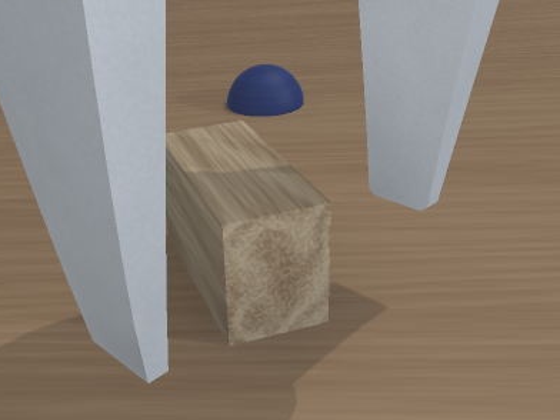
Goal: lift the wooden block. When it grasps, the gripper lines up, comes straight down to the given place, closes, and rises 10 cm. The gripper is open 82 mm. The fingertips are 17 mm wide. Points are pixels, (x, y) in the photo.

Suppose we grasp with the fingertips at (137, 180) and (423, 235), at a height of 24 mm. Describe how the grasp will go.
It's held firmly, and lifts cleanly.
